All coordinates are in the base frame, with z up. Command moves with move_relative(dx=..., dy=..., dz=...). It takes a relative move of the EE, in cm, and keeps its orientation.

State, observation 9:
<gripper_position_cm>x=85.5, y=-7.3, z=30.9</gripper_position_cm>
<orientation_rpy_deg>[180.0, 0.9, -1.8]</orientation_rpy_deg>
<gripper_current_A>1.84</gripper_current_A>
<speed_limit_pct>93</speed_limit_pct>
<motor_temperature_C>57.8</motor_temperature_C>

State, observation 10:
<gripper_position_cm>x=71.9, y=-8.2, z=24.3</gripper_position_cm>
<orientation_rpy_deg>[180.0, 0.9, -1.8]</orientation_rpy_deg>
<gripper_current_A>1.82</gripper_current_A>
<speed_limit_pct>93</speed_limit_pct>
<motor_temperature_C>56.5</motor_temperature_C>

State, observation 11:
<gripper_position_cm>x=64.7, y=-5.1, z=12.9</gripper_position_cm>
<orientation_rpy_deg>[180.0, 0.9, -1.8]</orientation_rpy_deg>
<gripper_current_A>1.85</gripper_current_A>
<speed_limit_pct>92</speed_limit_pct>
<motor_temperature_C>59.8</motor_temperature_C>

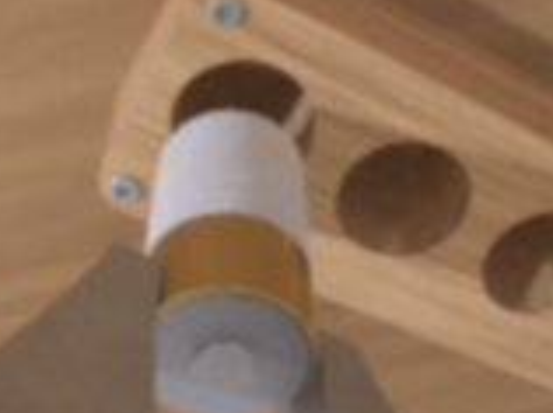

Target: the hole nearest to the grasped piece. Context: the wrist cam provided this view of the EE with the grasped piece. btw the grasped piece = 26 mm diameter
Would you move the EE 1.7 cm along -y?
move_relative(dx=0.0, dy=-1.7, dz=0.0)

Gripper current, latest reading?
1.85 A

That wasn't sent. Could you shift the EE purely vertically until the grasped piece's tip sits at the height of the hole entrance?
move_relative(dx=0.0, dy=0.0, dz=-0.9)
